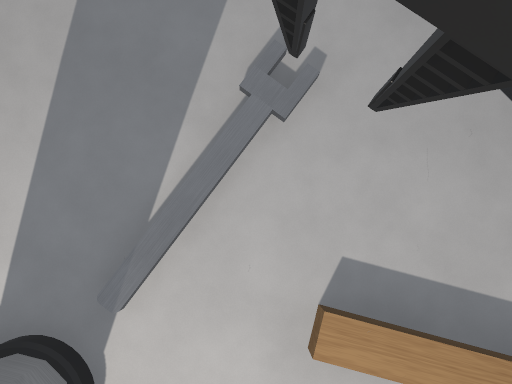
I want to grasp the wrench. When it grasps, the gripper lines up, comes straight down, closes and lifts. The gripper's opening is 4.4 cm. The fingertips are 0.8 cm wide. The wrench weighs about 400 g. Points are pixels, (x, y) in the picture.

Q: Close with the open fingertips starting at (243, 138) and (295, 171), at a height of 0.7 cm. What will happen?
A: A finger hits the wrench on the way in.
